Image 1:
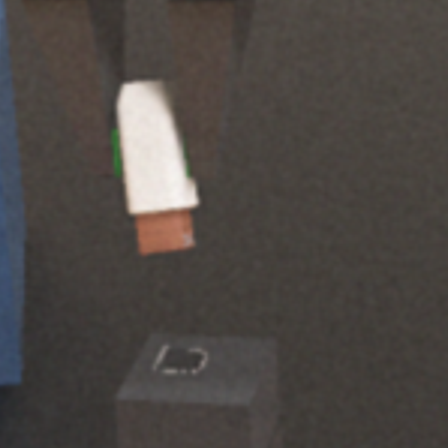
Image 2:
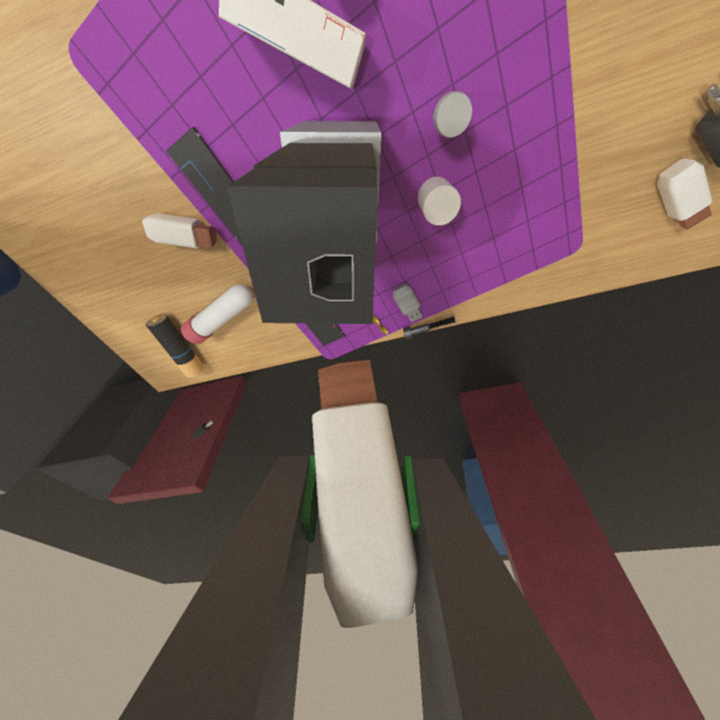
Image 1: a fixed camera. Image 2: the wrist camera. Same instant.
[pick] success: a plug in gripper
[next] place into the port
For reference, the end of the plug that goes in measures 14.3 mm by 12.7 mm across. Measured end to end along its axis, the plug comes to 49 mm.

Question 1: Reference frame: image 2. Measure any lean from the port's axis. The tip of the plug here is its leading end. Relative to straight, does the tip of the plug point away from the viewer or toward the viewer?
toward

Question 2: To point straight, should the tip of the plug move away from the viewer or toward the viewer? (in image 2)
away

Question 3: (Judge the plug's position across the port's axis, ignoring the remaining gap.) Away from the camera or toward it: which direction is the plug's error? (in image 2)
Away from the camera.

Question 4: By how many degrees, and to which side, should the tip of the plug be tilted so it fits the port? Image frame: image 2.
11° to the right

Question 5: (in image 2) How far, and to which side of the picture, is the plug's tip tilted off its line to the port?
11° to the left
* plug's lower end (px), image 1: (168, 250)
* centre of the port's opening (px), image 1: (181, 360)
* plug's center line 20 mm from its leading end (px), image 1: (160, 181)
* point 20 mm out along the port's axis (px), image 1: (177, 298)
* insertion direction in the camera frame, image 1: [0.01, 0.93, 0.37]
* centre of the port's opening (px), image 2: (331, 278)
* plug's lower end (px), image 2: (344, 375)
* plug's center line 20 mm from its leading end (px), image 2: (354, 452)
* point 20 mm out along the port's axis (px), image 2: (325, 314)
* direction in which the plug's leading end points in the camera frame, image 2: [-0.14, -0.87, 0.47]
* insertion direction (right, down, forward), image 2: [0.01, -0.67, 0.75]
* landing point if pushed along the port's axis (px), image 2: (348, 313)
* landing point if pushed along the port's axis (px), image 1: (174, 341)

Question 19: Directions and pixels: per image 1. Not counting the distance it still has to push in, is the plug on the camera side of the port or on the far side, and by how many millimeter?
On the far side, 13.4 mm.

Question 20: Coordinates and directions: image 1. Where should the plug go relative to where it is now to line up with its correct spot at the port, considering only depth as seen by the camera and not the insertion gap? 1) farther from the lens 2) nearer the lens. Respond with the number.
2

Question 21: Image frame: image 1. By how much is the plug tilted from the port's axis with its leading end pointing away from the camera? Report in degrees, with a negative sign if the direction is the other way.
-22
